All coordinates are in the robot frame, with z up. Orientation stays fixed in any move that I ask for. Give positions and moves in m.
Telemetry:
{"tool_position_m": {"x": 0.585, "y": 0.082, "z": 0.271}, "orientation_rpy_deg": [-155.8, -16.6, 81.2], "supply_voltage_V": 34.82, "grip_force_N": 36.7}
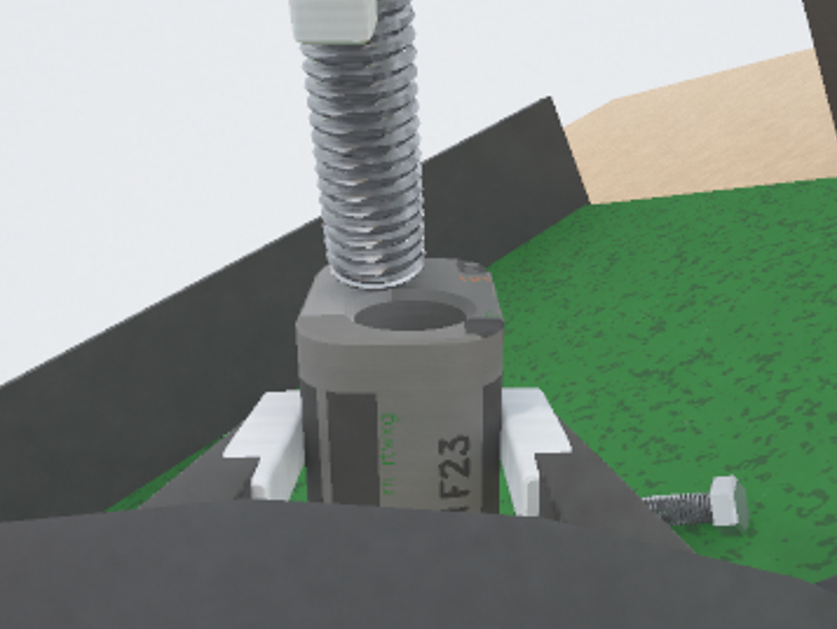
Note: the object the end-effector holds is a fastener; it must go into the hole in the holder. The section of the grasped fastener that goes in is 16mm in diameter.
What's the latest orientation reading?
[-155.8, -16.6, 81.2]
